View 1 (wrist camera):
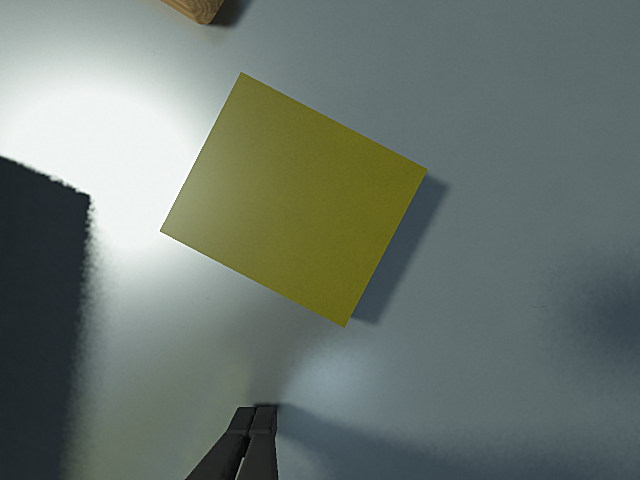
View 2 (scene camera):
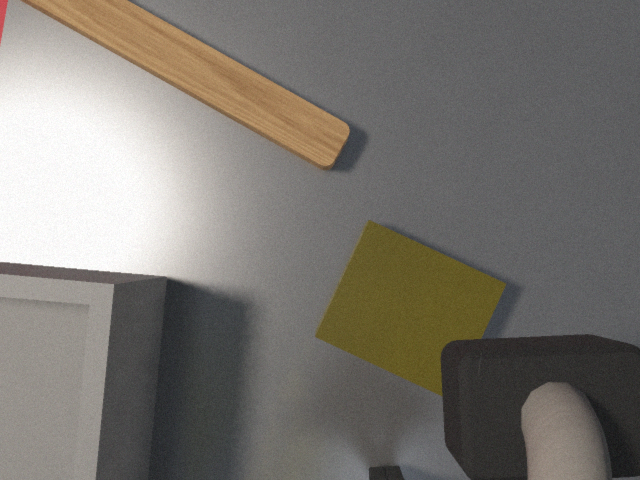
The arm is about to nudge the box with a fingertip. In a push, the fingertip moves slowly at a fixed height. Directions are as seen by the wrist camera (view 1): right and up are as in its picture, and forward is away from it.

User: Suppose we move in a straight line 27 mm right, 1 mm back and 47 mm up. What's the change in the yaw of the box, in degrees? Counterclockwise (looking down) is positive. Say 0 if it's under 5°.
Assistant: 19

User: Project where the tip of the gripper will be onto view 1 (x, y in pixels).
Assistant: [342, 272]

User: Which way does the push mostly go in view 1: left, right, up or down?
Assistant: up

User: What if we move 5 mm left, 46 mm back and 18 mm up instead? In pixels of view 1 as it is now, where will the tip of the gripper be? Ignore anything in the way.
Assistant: [204, 423]
